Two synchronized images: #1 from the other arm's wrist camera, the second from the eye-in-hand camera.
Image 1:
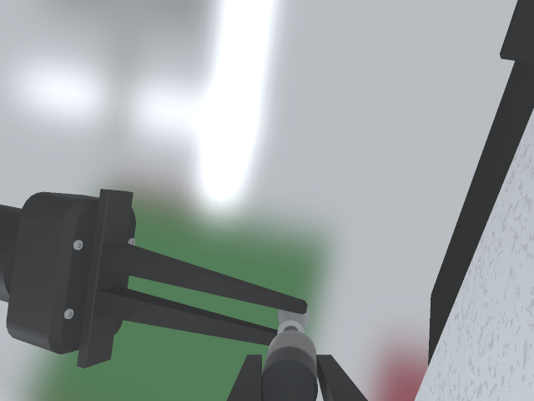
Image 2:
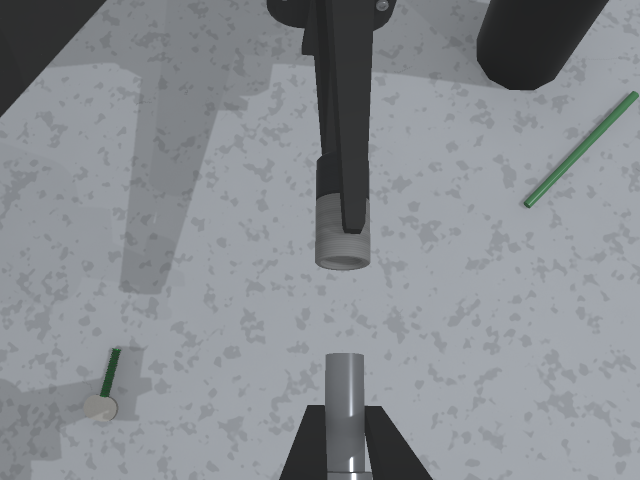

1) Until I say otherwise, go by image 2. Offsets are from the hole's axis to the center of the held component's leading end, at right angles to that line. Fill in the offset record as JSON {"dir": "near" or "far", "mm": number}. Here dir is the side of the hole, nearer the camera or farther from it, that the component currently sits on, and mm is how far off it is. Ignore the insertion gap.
{"dir": "near", "mm": 1}

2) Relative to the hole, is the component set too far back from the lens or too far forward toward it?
Too far forward toward the lens, 1 mm.
